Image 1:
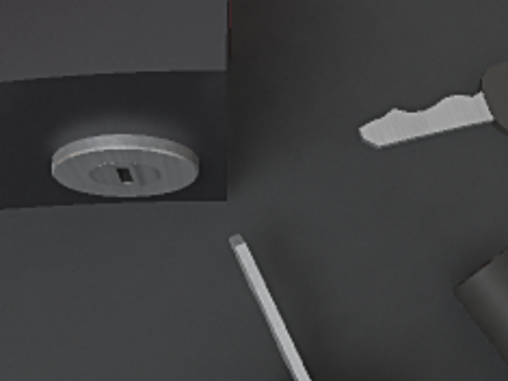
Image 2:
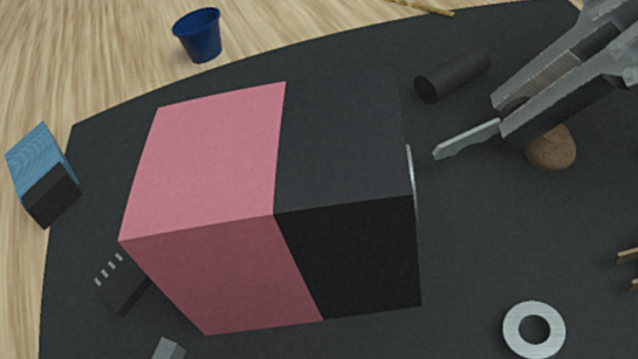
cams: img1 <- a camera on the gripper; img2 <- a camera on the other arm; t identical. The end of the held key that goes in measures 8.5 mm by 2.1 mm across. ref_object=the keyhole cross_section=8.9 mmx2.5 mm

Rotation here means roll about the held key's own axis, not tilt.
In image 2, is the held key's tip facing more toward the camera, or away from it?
toward

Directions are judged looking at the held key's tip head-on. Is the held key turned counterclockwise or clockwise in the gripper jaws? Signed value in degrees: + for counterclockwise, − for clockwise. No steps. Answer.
+7

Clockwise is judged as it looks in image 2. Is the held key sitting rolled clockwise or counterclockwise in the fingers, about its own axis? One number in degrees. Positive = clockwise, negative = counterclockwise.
-7
